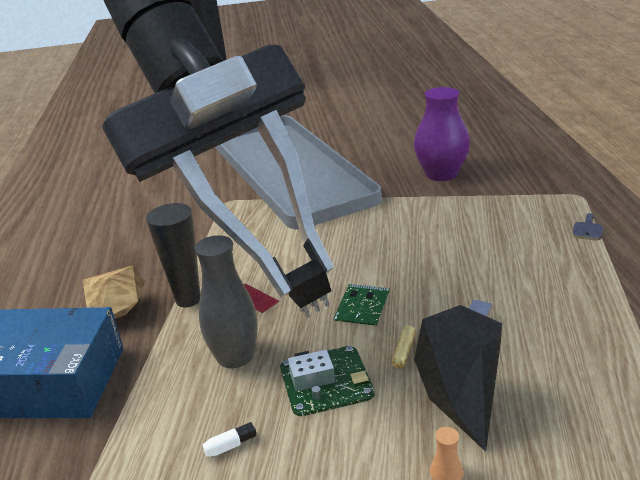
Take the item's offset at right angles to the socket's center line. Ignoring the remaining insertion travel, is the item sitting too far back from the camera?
Yes.
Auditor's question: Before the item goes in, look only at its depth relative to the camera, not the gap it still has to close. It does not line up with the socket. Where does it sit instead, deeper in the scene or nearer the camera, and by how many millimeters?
Deeper in the scene, 11 mm
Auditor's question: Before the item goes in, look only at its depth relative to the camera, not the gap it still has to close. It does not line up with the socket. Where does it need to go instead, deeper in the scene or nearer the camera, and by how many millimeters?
Nearer the camera, 11 mm
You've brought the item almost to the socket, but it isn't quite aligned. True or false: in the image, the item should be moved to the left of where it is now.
True
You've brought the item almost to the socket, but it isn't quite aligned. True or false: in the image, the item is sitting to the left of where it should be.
False
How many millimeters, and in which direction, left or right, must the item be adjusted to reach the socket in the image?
8 mm, left
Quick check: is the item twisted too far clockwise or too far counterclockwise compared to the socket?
counterclockwise
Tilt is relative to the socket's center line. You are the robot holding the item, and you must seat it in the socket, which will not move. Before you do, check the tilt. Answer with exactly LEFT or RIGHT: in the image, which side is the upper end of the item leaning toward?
LEFT
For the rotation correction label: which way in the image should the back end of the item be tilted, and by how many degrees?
Right, 9°
